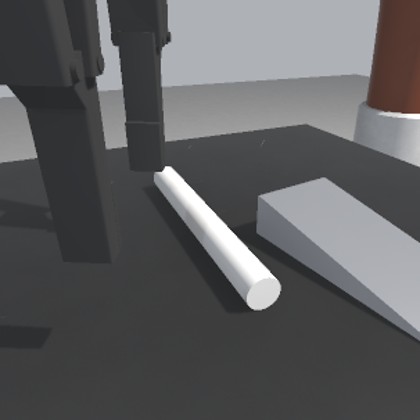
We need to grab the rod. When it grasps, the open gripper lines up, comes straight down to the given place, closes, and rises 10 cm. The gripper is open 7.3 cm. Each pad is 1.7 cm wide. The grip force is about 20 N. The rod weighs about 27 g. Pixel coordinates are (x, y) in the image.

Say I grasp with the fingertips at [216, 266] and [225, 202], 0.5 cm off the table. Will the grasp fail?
Yes.
